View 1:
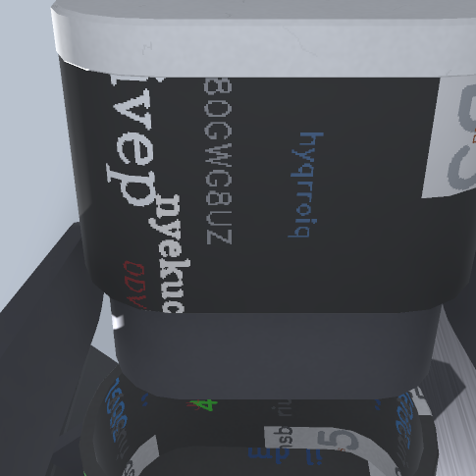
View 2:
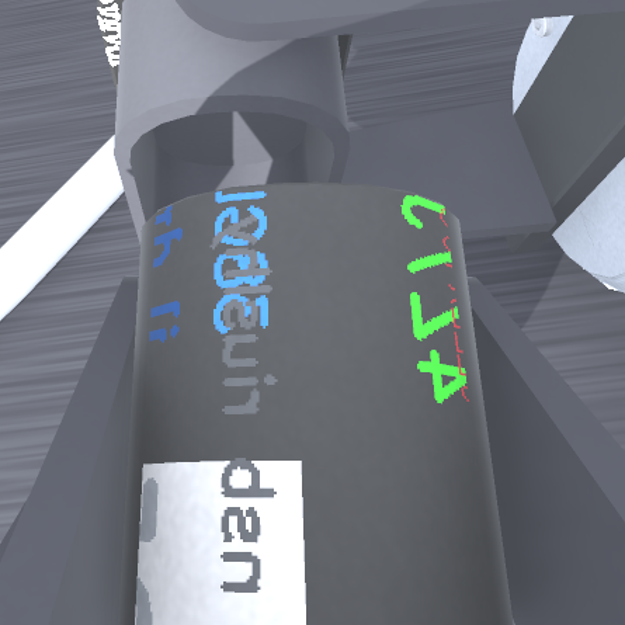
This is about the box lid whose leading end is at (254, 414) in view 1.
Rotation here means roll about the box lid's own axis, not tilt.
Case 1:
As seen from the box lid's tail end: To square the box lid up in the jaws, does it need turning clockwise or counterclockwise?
clockwise
